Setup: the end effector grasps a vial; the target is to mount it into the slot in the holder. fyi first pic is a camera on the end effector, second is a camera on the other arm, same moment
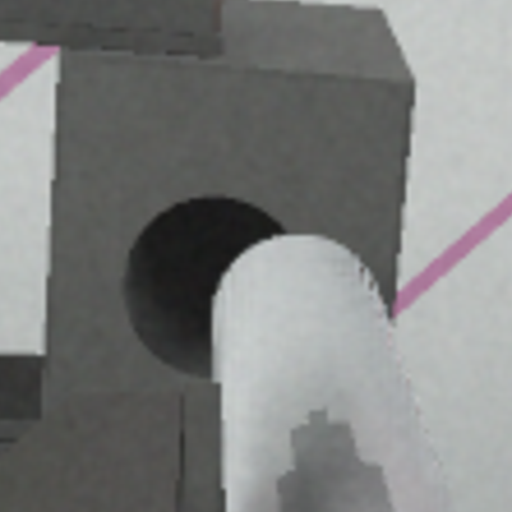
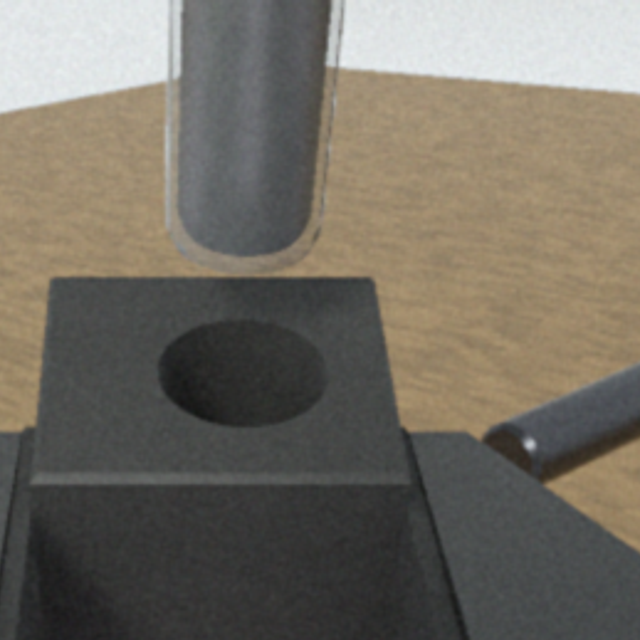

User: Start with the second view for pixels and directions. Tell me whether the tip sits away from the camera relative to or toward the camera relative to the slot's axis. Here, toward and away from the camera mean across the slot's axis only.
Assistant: Away
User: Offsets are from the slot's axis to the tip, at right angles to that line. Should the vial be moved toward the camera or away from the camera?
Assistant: toward the camera
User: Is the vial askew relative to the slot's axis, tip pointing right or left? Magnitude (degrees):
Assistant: 1° left
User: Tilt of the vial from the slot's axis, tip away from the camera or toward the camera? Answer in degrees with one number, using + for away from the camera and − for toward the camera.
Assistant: -2
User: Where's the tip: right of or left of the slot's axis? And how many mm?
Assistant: 0 mm
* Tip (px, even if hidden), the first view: [297, 316]
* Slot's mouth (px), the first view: [214, 288]
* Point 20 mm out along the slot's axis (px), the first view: [205, 367]
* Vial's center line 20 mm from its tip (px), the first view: [315, 408]
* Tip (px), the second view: [242, 236]
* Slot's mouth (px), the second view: [242, 371]
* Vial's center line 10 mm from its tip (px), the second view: [252, 69]
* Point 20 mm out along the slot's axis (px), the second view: [260, 44]
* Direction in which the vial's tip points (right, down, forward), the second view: [-0.01, 0.70, 0.71]
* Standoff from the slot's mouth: 6 mm
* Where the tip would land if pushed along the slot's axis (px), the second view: [238, 325]
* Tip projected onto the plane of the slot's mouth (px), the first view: [296, 293]
